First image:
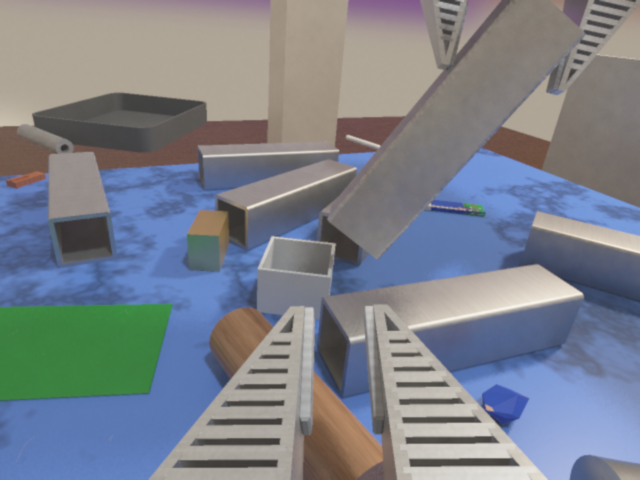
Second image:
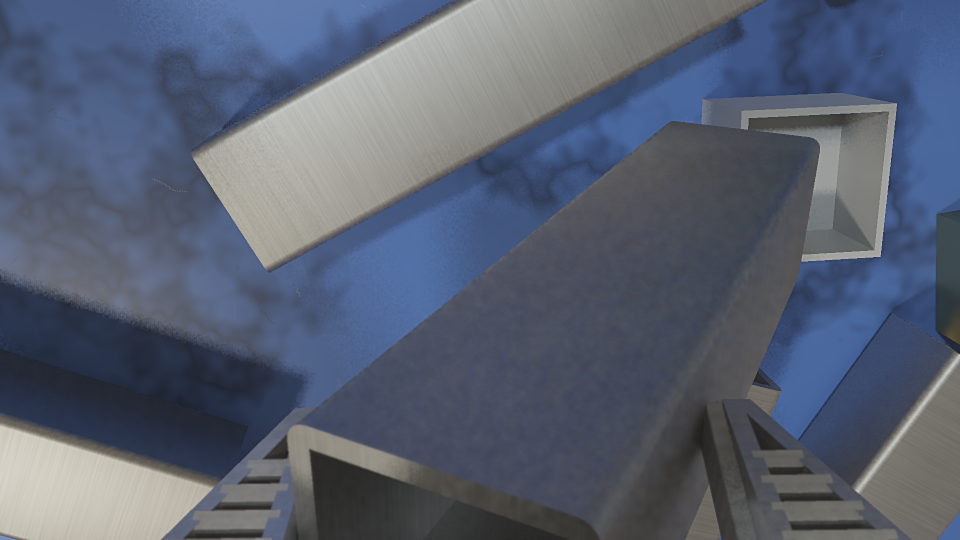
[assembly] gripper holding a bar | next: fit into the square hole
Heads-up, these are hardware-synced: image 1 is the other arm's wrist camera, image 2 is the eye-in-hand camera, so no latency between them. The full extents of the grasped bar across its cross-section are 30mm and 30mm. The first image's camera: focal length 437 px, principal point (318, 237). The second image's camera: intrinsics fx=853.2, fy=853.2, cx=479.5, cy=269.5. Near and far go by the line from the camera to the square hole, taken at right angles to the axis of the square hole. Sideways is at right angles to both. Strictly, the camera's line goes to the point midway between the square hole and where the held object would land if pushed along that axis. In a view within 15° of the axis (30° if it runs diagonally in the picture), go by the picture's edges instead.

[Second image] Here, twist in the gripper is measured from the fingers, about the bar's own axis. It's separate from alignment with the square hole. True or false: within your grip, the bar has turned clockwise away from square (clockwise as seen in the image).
True

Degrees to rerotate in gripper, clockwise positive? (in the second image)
-3°

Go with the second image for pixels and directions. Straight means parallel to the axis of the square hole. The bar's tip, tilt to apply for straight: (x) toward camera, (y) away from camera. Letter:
x

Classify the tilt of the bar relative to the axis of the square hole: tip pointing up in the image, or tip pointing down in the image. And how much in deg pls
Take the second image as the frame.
Up, 20 degrees

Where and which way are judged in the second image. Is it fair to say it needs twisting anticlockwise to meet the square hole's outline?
Yes

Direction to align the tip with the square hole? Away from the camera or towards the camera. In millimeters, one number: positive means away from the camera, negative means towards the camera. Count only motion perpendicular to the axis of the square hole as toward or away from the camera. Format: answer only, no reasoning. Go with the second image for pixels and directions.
+24.0

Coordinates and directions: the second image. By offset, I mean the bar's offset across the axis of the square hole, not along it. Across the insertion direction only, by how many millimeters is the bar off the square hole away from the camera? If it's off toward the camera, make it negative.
-24.0 mm
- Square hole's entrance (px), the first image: (299, 255)
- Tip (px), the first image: (354, 230)
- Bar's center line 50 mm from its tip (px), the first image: (425, 148)
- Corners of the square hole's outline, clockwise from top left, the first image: (274, 238), (332, 244), (327, 275), (261, 267)
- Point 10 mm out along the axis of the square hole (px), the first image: (300, 238)
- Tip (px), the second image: (730, 202)
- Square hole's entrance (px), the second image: (813, 186)
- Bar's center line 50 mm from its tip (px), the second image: (657, 301)
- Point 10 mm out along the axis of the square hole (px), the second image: (835, 195)
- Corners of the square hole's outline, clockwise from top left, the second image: (748, 118), (889, 111), (874, 250), (740, 258)
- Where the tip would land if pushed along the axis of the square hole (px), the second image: (700, 184)
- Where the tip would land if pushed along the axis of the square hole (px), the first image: (350, 263)

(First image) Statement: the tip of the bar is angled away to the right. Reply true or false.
false

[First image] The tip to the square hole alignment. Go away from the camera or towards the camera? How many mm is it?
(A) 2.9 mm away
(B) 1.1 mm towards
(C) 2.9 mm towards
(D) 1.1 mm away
A
